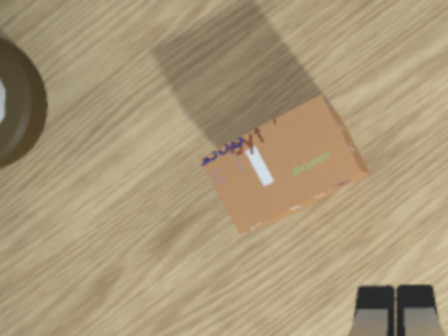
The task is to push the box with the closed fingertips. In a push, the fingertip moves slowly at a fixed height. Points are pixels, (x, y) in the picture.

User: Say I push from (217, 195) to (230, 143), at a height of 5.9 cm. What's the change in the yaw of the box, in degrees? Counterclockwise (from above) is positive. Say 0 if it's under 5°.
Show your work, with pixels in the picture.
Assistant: In the picture, it goes mostly up.
The center of mass is at (297, 167).
The push's line passes left of the center of mass.
Pushing up, left of the center of mass, turns it clockwise.
Answer: -26
